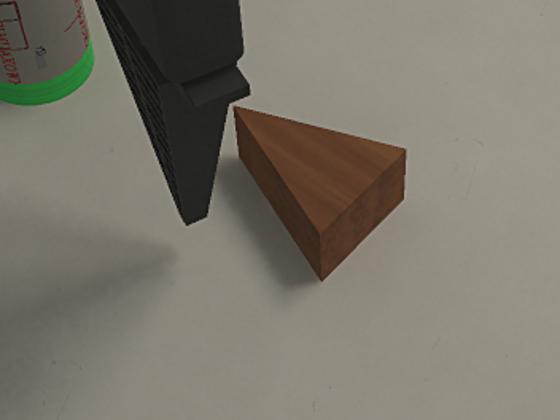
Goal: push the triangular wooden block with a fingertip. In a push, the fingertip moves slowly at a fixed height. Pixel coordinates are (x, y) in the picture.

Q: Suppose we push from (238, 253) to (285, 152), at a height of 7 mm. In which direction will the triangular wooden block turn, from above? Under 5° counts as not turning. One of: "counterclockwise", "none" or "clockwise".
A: clockwise
